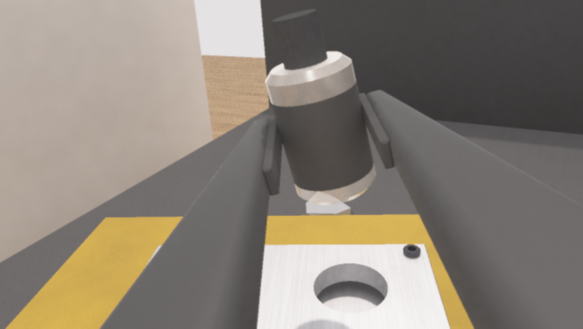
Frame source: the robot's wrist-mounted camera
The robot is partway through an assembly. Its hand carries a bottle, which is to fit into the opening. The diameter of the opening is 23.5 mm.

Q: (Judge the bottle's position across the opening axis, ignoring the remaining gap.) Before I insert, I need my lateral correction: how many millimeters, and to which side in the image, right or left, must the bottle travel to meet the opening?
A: 3 mm, right
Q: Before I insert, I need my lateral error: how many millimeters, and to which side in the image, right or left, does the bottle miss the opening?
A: 3 mm, left
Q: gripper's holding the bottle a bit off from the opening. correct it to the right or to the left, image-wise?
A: to the right
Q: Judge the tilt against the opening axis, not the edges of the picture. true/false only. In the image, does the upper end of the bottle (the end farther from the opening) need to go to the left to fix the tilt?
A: false
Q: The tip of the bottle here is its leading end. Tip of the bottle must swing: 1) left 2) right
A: 1
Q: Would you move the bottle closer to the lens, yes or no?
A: No
